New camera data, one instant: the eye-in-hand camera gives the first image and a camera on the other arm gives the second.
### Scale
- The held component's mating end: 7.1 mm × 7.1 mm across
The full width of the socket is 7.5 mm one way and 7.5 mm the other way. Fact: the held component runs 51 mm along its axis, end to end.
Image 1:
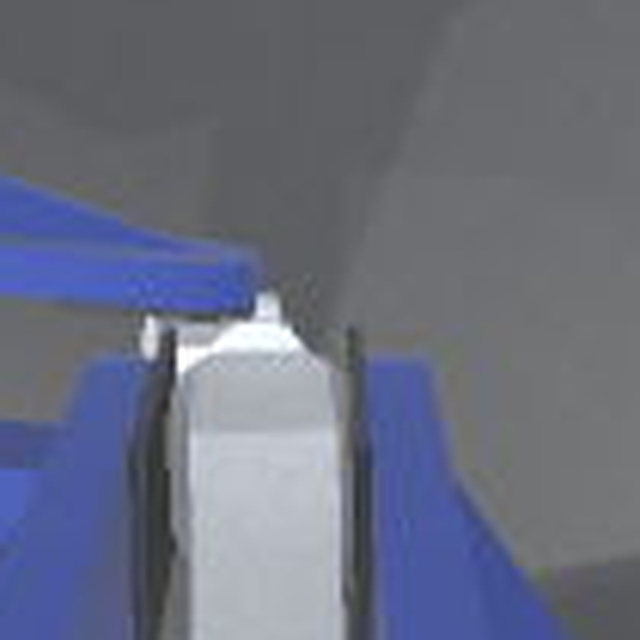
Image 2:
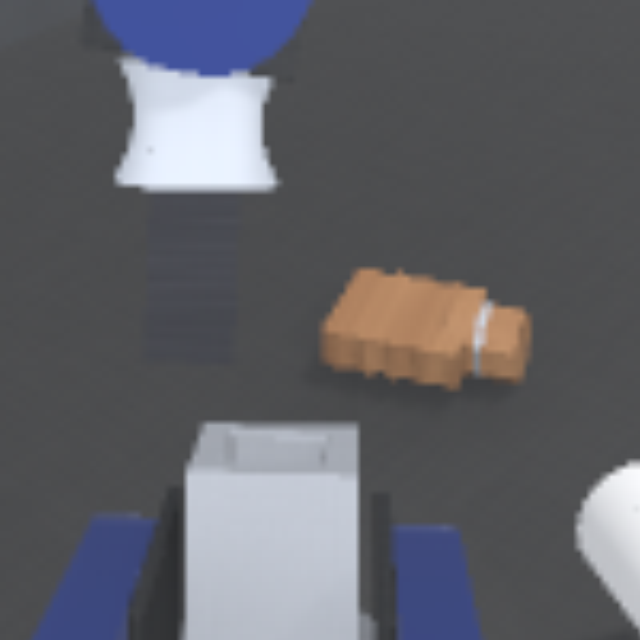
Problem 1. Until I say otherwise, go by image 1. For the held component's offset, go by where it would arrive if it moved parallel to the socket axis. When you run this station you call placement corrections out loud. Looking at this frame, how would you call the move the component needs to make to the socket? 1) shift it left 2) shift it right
1
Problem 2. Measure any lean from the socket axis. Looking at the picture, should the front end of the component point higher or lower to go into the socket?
lower
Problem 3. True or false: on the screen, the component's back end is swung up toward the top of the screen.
False
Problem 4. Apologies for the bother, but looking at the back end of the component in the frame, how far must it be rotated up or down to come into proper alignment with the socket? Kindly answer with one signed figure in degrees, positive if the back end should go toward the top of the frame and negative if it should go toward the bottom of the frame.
+2°
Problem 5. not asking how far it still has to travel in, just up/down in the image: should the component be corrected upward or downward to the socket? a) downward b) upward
a
